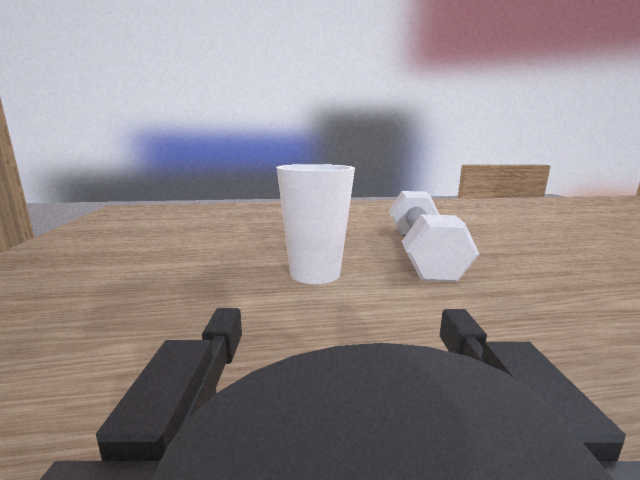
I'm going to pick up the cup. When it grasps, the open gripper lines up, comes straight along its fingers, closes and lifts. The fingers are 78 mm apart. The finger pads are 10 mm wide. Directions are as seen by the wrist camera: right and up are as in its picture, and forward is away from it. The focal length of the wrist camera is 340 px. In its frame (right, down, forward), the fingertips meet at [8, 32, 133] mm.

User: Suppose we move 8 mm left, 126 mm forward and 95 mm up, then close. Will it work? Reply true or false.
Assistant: false

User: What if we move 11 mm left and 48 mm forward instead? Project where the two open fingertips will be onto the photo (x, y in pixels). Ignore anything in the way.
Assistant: [242, 300] and [388, 301]

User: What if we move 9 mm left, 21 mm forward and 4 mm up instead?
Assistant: [231, 302] and [403, 303]
